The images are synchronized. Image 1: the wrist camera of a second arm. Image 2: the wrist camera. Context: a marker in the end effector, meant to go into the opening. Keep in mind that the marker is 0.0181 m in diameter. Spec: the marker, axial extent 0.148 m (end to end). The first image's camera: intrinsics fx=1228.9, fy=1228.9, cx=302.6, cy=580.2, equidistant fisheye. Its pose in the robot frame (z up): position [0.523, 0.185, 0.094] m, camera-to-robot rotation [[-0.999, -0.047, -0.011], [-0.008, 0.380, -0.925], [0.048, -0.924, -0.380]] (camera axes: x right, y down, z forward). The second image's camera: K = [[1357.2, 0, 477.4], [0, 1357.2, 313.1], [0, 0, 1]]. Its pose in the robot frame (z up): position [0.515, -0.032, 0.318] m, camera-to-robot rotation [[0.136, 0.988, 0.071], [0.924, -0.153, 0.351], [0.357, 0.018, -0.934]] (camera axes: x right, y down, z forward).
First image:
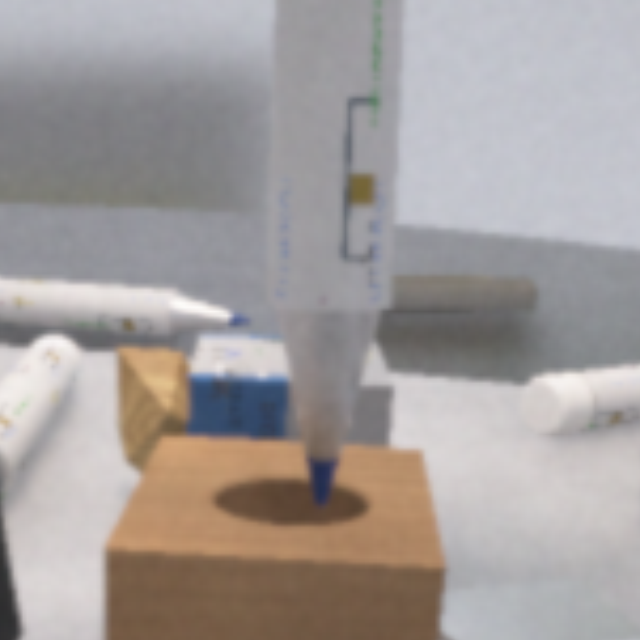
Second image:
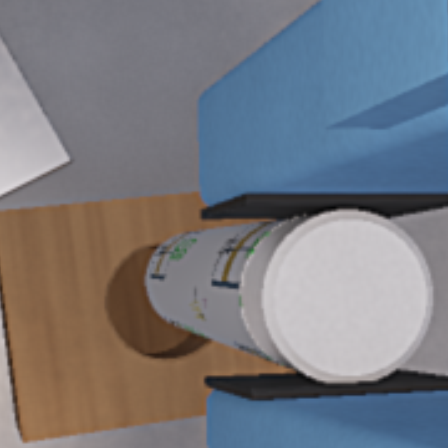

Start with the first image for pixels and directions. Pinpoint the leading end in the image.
(320, 503)
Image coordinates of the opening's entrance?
(291, 498)
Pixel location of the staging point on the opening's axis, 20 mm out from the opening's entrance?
(297, 370)
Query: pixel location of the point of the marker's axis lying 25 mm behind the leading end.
(327, 340)
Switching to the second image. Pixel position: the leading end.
(175, 278)
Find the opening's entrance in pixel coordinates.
(167, 301)
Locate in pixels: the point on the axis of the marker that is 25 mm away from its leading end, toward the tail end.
(192, 280)
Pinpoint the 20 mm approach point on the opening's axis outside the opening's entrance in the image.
(182, 302)
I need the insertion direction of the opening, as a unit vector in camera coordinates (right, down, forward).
[-0.36, -0.02, 0.93]
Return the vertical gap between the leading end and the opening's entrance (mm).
0
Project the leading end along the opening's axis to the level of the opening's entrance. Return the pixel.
(175, 278)
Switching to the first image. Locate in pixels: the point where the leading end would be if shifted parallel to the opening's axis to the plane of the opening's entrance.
(320, 504)
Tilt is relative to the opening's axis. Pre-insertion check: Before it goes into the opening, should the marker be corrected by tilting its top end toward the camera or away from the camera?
Its top end should be tilted 2° toward the camera.
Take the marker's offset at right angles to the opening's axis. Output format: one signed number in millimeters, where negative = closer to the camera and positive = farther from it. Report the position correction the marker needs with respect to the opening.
2
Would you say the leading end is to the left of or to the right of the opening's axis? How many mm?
5 mm right
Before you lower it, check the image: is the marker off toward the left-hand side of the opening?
No
